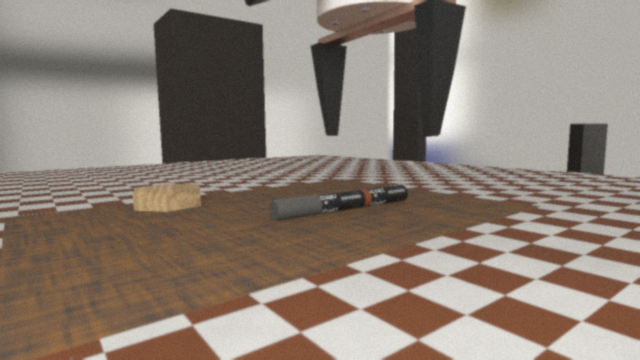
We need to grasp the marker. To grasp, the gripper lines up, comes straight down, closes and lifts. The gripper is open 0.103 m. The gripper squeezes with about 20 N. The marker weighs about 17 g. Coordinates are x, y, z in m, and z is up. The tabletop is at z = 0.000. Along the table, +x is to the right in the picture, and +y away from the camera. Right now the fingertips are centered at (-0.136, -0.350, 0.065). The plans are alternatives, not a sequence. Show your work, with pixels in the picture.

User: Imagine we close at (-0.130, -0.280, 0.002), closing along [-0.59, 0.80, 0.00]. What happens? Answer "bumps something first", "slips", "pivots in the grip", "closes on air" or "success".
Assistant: Open fingertips: (333, 196) and (412, 212)
Their height above the table: 0.002 m
Way in: clear.
The fingers overlap it by 0.014 m from their tips.
Width at the pads: 0.015 m
Once gripped, the pads press on it head-on.
Weight: about 17 g
Center of mass: (344, 200), 0.030 m horizontally from the middle of where it's gripped
The pads can hold that.
Answer: success

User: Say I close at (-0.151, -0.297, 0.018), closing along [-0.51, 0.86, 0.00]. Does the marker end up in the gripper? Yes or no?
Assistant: Open fingertips: (318, 182) and (386, 197)
Their height above the table: 0.018 m
Way in: clear.
Between the pads: nothing. They close 0.002 m short of it.
Answer: No

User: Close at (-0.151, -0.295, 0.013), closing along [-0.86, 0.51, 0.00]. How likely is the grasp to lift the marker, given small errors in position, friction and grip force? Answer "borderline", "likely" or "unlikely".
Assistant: Open fingertips: (298, 190) and (403, 199)
Their height above the table: 0.013 m
Way in: clear.
The fingers overlap it by 0.003 m from their tips.
They meet a corner or a slope.
That's too steep for friction to hold.
Answer: unlikely

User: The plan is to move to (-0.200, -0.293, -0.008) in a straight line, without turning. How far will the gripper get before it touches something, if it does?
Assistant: Path of the gripper's tip: (373, 136) to (292, 218)
Height above the table: 0.065 m to -0.008 m
After 0.100 m, a finger hits the table at (276, 201).
Answer: About 0.100 m

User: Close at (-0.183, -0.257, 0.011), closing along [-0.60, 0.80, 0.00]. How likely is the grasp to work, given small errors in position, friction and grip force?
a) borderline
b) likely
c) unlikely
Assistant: Open fingertips: (284, 185) and (345, 197)
Their height above the table: 0.011 m
Way in: a finger hits the marker at (348, 191).
Answer: c

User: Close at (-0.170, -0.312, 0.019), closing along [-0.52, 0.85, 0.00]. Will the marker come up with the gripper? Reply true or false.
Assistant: Open fingertips: (297, 184) and (364, 200)
Their height above the table: 0.019 m
Way in: clear.
Between the pads: nothing. They close 0.003 m short of it.
Answer: false

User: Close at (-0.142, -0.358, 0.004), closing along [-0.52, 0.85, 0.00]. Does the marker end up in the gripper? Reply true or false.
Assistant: Open fingertips: (327, 209) and (419, 238)
Their height above the table: 0.004 m
Way in: a finger hits the marker at (321, 195).
Answer: false

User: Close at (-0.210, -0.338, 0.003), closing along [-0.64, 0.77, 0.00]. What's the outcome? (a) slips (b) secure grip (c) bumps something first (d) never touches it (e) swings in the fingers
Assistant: Open fingertips: (242, 208) and (317, 231)
Their height above the table: 0.003 m
Way in: clear.
The fingers overlap it by 0.014 m from their tips.
Width at the pads: 0.016 m
Once gripped, the pads press on it head-on.
Weight: about 17 g
Center of mass: (344, 200), 0.069 m horizontally from the middle of where it's gripped
The pads can hold that.
Answer: b
